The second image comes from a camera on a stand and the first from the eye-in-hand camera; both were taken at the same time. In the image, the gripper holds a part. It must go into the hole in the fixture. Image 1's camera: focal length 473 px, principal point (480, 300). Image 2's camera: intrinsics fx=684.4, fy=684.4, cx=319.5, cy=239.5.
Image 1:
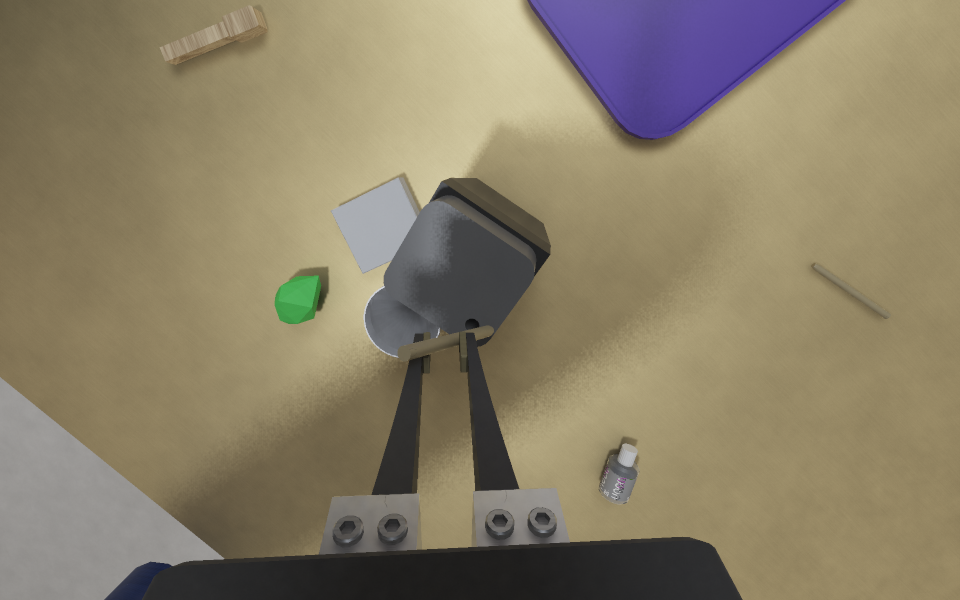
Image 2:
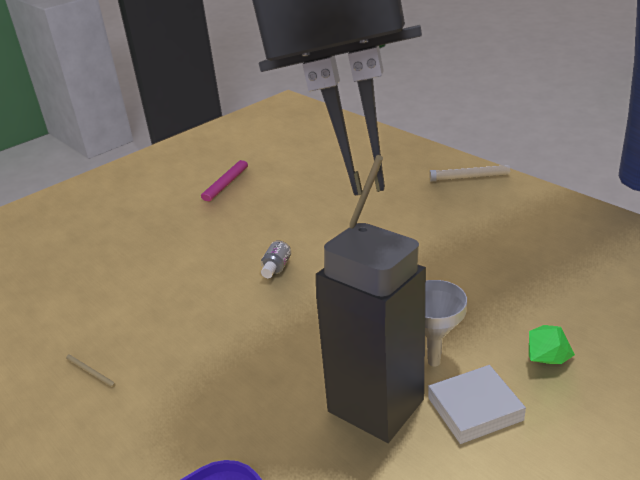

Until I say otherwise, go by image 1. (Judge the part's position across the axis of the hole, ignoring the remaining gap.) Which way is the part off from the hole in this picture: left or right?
right
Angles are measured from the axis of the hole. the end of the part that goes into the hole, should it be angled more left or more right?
left
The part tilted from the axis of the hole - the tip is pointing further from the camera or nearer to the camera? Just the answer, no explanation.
Further
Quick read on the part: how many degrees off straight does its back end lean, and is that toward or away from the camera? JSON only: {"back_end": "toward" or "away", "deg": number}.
{"back_end": "toward", "deg": 8}
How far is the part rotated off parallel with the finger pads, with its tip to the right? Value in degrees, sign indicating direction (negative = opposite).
+29
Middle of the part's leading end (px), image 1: (490, 330)
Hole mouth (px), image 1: (472, 325)
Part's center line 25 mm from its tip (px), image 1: (462, 337)
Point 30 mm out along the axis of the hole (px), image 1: (457, 357)
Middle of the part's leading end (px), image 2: (351, 227)
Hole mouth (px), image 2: (362, 229)
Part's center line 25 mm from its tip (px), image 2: (362, 200)
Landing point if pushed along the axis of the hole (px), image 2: (351, 228)
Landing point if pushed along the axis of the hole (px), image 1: (490, 329)
